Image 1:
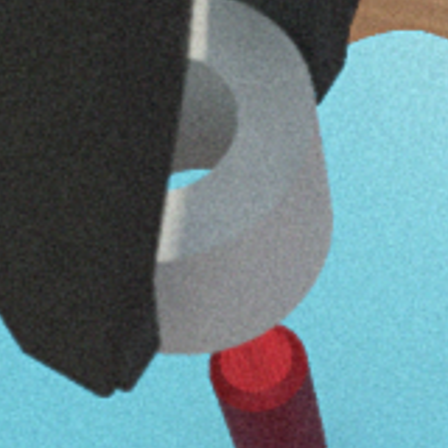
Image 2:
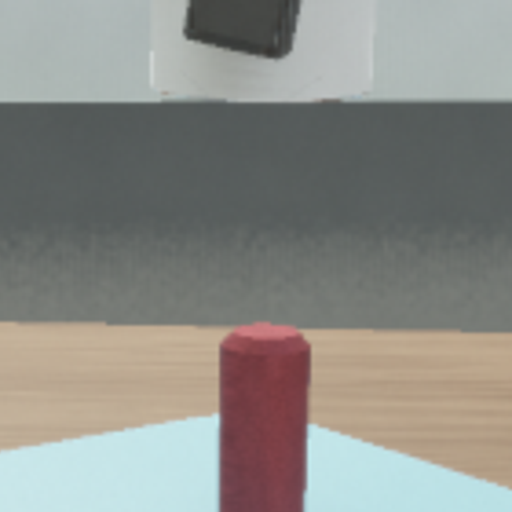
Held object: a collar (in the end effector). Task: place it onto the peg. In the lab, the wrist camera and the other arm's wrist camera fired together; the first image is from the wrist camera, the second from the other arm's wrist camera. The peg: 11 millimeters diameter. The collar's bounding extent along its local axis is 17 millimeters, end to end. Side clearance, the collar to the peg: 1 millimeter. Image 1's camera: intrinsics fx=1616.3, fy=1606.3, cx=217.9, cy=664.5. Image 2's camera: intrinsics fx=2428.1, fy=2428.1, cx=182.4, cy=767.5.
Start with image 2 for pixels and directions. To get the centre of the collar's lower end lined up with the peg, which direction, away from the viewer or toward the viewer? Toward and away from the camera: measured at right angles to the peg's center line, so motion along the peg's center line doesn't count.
Away

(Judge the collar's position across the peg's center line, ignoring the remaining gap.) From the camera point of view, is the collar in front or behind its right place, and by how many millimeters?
In front, 1.6 mm

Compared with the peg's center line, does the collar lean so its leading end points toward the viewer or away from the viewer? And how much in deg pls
0 degrees
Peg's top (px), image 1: (255, 359)
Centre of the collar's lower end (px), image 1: (195, 231)
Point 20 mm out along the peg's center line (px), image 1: (228, 266)
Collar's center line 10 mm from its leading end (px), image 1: (175, 170)
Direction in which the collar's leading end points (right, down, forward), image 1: [0.15, 0.27, 0.95]
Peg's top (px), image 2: (266, 331)
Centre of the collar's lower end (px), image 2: (260, 88)
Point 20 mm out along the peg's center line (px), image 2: (270, 162)
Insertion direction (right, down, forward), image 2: [-0.01, 0.92, 0.38]
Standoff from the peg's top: 28.6 mm
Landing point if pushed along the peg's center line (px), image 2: (254, 333)
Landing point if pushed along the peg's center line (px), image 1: (239, 368)
